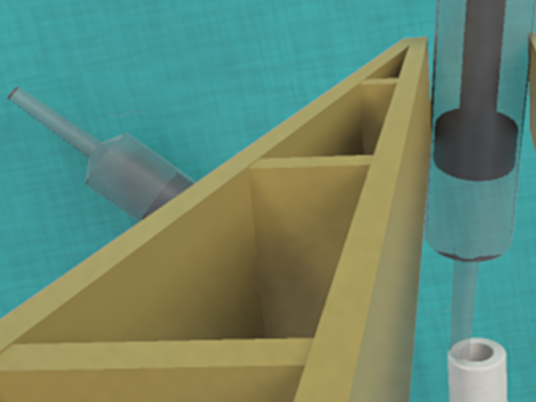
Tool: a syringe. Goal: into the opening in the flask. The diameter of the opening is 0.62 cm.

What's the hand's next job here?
Swing the syringe's tail end 5 degrees left and 10 degrees away from the camera, pivoting on its tip. Shift the syringe 3 mm right and 3 mm away from the camera. Then guide it straight in.
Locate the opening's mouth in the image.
(476, 352)
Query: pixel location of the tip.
(459, 352)
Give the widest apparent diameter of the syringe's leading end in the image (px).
20 px
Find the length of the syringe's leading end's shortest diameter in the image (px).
14 px
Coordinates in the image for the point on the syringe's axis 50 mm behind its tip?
(478, 98)
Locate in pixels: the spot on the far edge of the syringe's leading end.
(459, 345)
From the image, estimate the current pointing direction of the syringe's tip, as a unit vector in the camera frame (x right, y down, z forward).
[-0.04, 0.91, 0.42]
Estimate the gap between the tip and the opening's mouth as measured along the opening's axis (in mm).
2 mm
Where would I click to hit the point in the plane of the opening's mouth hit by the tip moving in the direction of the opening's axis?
(459, 361)
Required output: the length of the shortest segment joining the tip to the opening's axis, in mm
4 mm
